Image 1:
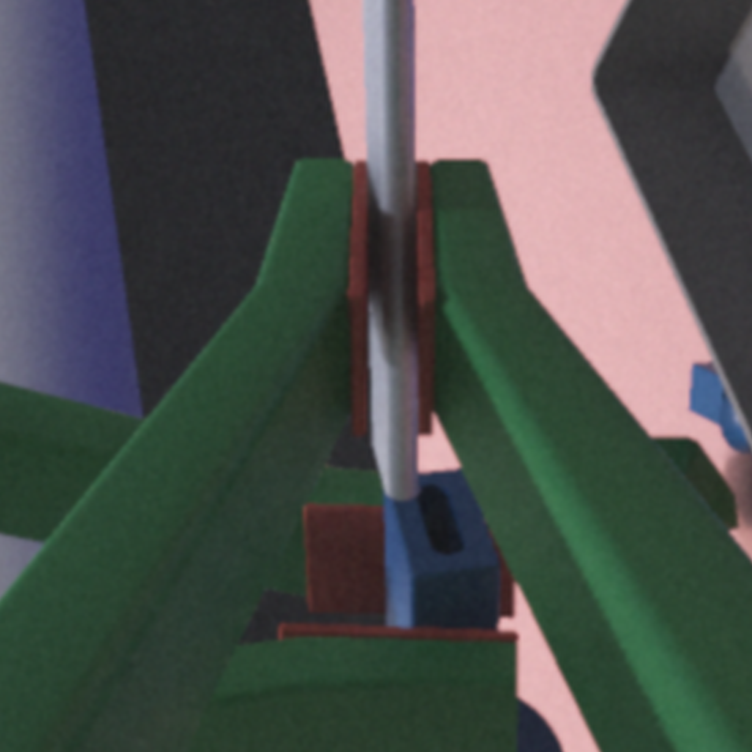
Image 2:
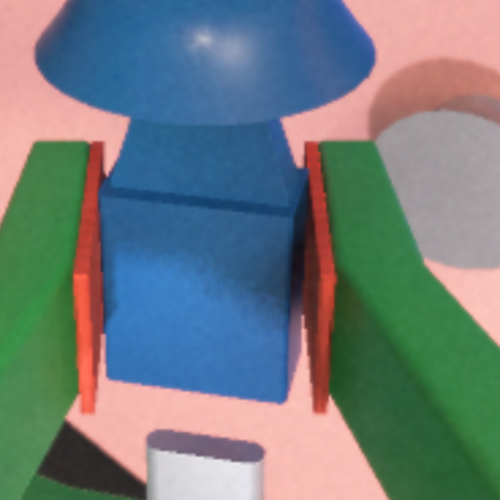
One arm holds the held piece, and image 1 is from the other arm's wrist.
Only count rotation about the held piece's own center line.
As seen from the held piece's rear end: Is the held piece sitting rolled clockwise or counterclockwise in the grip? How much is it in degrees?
Clockwise, 13°
